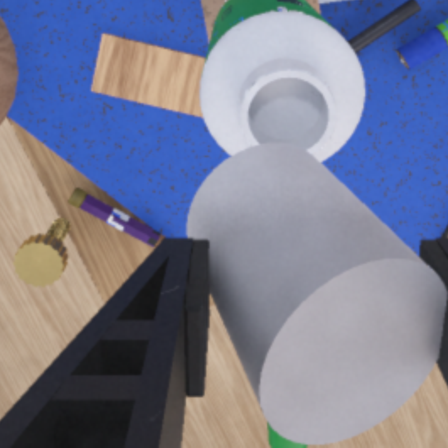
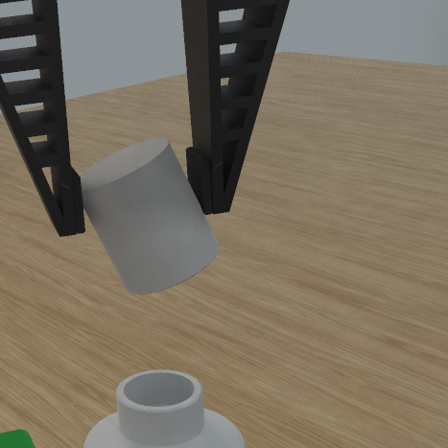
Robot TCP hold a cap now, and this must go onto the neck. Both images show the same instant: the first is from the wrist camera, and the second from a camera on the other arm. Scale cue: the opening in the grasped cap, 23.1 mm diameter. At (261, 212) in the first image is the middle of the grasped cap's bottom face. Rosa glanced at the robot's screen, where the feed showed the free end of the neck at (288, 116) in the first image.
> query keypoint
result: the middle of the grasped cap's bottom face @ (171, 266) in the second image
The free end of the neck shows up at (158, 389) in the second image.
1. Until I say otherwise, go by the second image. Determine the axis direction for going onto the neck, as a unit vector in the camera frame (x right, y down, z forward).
[0.11, 0.96, 0.27]
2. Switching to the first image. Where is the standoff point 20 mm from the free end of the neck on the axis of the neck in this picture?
(298, 153)
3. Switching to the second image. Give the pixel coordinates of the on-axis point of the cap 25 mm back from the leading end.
(128, 181)
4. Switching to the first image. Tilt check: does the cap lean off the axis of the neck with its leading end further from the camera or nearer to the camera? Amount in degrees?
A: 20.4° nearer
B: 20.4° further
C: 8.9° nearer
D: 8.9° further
C
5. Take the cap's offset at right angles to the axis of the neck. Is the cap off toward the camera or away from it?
away
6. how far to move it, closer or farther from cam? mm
closer, 4.9 mm
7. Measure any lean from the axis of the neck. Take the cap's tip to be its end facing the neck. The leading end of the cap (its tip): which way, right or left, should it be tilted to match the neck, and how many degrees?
Right, 19.4°
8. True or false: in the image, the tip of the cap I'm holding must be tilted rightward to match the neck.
True
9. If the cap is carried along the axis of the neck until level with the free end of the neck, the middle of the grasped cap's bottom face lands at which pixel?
(255, 143)
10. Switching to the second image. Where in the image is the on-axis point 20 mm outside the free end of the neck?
(153, 316)
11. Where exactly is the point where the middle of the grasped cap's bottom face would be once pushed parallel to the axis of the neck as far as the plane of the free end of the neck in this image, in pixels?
(179, 373)
